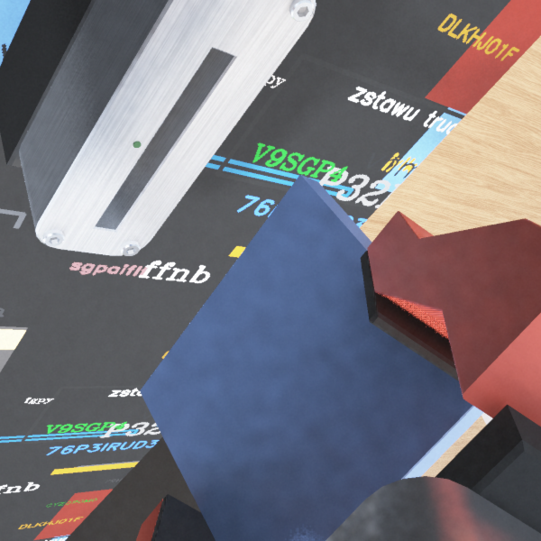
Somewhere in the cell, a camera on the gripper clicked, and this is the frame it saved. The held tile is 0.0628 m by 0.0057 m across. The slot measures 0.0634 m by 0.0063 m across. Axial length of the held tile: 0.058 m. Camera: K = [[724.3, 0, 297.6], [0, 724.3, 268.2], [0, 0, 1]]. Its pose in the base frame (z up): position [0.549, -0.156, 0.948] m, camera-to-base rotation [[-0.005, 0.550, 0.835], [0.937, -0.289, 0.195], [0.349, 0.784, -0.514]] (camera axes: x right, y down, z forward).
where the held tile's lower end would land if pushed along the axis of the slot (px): [166, 136]

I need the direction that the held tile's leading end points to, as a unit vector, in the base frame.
[0.12, -0.17, -0.98]

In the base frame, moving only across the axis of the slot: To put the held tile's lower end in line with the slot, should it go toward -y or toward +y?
-y
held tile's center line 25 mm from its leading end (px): [280, 376]
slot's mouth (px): [159, 149]
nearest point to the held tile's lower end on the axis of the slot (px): [214, 303]

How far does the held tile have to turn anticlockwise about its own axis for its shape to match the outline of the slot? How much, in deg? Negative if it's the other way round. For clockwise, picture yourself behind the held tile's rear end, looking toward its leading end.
8

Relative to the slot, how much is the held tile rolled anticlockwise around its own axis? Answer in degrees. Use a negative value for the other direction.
-8

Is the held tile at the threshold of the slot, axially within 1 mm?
no
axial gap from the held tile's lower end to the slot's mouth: 48 mm

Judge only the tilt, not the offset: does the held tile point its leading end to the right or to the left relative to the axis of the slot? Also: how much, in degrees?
11° left

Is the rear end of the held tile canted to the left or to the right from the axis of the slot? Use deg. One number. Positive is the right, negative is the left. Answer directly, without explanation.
11
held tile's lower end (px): [223, 291]
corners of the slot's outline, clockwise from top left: [212, 48], [234, 57], [115, 231], [95, 227]

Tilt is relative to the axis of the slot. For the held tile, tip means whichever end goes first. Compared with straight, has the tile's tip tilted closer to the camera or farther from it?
Farther from the camera.
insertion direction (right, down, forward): [-0.35, -0.78, 0.51]

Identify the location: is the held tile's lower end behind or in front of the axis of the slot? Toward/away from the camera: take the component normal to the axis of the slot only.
in front

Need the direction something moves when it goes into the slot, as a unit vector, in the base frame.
[0.00, 0.00, -1.00]
